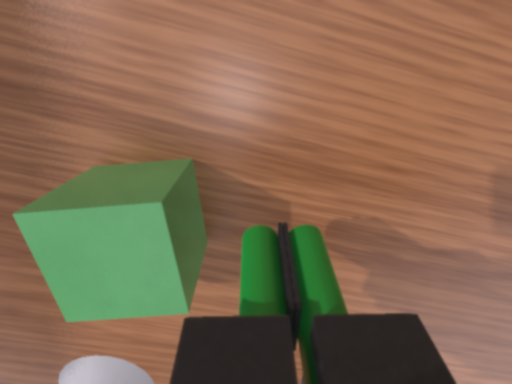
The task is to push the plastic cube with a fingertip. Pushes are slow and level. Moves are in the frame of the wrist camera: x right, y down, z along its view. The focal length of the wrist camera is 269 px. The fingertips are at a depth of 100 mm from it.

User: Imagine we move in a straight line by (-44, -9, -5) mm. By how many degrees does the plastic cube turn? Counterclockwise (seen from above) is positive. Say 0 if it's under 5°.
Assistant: 19

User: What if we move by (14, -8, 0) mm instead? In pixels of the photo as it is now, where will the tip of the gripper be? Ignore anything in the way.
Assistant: (320, 222)

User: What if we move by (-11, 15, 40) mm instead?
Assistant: (251, 257)

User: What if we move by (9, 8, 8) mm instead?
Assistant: (302, 259)
